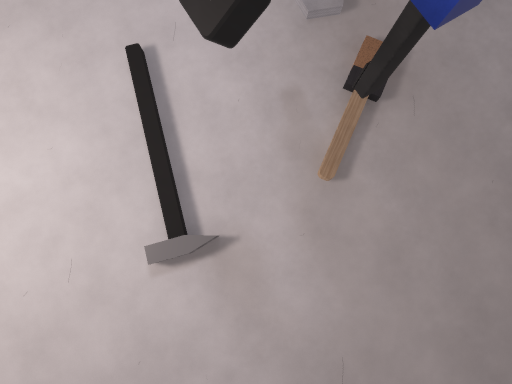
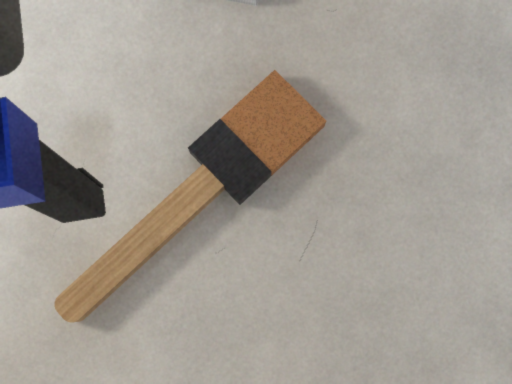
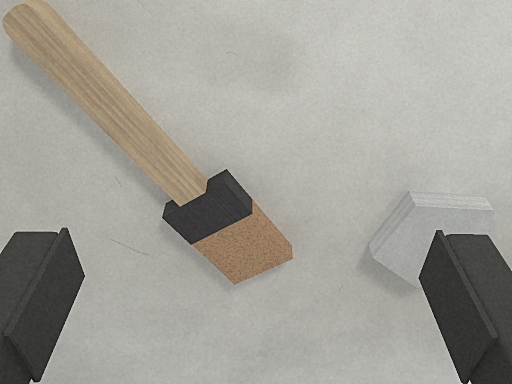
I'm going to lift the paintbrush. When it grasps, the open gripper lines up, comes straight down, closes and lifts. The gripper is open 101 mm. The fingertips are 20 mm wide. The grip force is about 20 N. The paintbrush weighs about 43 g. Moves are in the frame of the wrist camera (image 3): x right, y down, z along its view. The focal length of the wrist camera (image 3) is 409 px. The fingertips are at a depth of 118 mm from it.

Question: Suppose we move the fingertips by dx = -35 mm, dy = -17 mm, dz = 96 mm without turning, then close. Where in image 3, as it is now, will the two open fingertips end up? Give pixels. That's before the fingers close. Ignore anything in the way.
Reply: (91, 193) and (284, 194)

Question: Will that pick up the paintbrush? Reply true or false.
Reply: false
